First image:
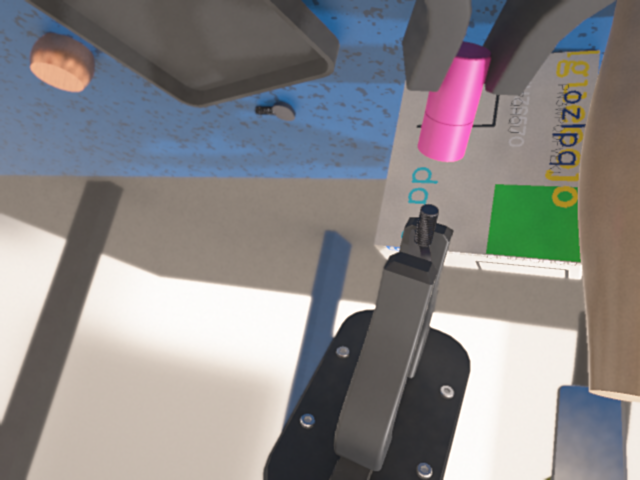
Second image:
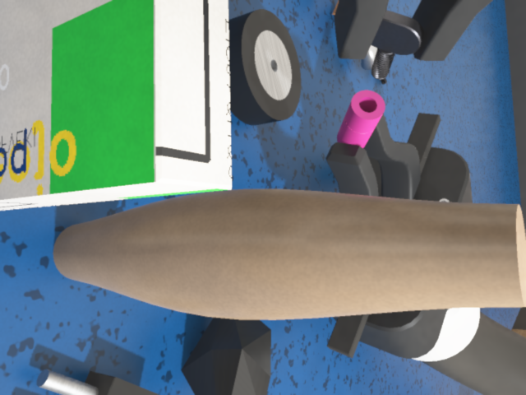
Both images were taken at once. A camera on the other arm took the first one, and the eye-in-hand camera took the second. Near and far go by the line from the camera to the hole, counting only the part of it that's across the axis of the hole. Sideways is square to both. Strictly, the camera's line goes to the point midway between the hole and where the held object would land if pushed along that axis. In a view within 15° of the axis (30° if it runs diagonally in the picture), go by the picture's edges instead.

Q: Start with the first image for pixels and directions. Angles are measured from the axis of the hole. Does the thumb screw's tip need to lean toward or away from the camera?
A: It needs to lean away from the camera.
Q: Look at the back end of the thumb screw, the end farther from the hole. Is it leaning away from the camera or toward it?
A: Away
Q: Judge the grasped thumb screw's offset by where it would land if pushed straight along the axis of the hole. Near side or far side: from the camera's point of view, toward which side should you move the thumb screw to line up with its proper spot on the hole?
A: Near side
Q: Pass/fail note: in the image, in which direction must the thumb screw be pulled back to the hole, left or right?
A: Left
